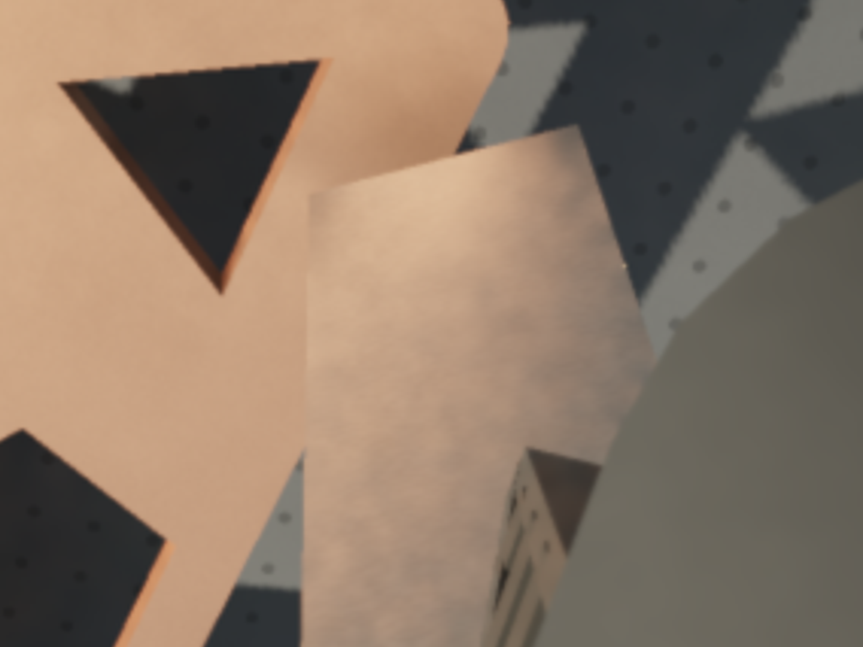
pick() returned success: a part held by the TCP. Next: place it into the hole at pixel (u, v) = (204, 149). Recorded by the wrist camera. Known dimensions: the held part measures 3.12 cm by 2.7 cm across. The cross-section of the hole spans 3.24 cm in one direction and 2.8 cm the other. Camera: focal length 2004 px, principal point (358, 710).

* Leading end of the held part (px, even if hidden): (459, 229)
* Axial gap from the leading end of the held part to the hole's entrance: 12.3 mm
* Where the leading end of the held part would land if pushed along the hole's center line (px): (449, 194)

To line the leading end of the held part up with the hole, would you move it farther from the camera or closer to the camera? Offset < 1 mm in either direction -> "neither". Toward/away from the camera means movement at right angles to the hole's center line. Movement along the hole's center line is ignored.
Closer

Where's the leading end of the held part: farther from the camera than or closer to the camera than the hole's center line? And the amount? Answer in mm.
9.5 mm farther

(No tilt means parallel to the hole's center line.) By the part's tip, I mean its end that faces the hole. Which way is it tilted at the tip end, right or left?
right

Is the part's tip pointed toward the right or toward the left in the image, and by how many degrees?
Toward the right, 2.3°

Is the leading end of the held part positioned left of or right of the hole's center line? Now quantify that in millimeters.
28.4 mm right

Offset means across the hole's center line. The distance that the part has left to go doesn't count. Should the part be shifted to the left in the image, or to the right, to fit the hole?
It should be shifted to the left.

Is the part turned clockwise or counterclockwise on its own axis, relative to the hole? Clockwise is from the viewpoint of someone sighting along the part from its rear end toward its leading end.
Counterclockwise

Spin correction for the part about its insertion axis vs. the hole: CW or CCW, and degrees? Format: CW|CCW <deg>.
CW 10.4

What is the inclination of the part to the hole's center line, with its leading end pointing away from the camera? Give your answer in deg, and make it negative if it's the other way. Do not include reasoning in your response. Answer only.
0.0
